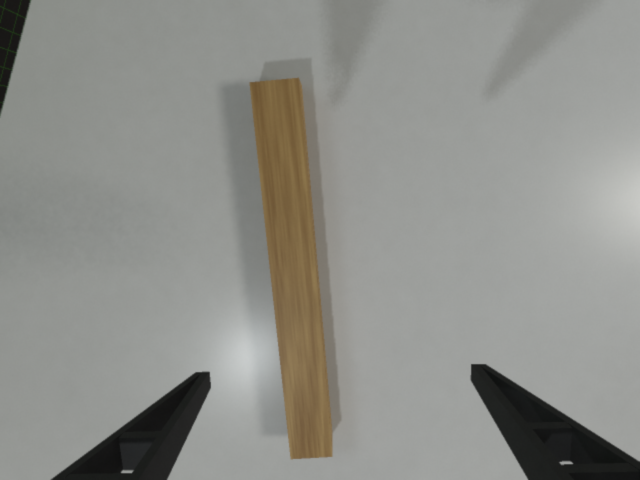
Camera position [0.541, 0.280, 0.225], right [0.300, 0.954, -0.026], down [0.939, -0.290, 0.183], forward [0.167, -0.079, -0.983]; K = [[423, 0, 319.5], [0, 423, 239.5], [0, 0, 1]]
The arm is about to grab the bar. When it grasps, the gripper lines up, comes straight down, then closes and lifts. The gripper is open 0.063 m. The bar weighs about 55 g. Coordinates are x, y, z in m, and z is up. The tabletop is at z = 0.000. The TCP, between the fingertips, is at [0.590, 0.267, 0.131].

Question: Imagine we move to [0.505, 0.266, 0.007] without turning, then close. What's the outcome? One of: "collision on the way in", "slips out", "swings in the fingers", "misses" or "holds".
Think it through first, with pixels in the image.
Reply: Open fingertips: [220, 103] and [346, 97]
Their height above the table: 0.007 m
Way in: clear.
The fingers overlap it by 0.014 m from their tips.
Width at the pads: 0.022 m
Once gripped, the pads press on it head-on.
Weight: about 55 g
Center of mass: [296, 279], 0.091 m horizontally from the middle of where it's gripped
The pads can hold that.
Answer: holds

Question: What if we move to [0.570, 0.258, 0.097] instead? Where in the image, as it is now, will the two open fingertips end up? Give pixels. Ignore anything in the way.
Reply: [190, 276] and [390, 268]

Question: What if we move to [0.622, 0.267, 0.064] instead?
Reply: [281, 364] and [435, 359]

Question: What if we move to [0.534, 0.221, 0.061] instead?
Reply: [101, 195] and [260, 188]

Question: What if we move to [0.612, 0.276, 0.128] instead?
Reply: [276, 437] and [523, 431]

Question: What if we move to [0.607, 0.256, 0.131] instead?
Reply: [192, 448] and [443, 442]

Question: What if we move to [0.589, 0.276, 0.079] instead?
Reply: [272, 296] and [447, 290]

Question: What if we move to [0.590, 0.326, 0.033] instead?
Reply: [390, 237] and [529, 232]

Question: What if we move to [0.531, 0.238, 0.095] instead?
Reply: [91, 176] and [293, 167]
